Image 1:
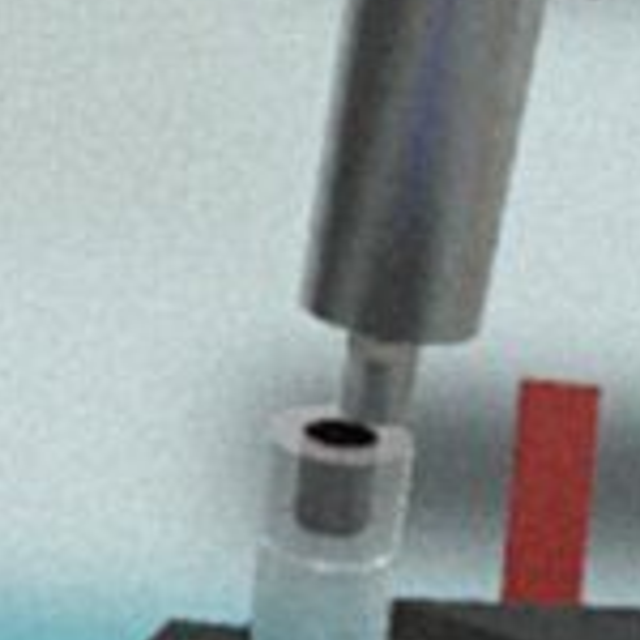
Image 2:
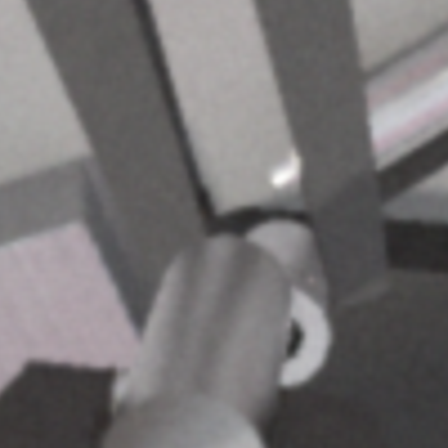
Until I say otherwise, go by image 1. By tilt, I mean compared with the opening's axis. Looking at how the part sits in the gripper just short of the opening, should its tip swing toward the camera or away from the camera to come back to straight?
Its tip should swing 3.1° away from the camera.
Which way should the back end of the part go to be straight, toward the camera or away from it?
Toward the camera, by 3.1°.
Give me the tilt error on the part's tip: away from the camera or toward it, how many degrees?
Toward the camera, 3.1°
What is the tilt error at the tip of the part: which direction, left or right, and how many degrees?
Left, 2.9°
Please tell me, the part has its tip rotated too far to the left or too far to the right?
Too far to the left.
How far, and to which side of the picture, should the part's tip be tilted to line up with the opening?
2.9° to the right
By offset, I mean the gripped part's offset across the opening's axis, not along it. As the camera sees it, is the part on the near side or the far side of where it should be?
the near side
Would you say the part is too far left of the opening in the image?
No
